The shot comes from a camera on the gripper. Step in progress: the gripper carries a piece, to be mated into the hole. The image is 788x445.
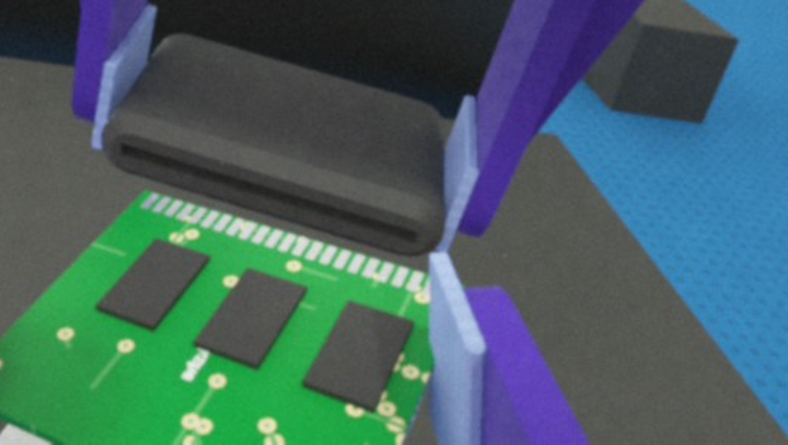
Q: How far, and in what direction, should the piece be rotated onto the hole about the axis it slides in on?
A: 13 degrees clockwise

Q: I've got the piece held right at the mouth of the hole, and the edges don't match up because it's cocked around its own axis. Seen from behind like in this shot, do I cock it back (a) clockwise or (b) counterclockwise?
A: a

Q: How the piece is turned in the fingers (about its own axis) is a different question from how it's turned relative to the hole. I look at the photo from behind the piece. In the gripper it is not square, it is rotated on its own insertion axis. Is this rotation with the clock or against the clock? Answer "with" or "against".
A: with

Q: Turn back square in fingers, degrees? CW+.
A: -3°

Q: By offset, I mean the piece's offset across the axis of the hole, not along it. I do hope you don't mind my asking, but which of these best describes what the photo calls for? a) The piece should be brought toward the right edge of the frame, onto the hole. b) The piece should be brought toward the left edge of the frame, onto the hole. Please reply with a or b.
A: b

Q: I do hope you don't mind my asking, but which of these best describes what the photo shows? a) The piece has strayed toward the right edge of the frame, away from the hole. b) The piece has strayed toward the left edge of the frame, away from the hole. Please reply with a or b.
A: a

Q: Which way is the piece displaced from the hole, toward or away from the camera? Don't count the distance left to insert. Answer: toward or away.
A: toward

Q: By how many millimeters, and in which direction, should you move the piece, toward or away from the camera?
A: 4.6 mm away from the camera

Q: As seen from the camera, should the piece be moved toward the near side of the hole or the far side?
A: far

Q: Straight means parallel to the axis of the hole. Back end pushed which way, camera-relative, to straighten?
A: Toward the camera.

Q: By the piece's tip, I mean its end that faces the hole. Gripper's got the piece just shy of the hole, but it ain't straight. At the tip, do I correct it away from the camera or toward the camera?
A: Away

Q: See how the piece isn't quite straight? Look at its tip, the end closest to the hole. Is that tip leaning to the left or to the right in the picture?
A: Right

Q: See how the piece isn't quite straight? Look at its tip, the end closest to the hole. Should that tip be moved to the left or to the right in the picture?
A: Left

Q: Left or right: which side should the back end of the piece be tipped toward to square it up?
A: Right
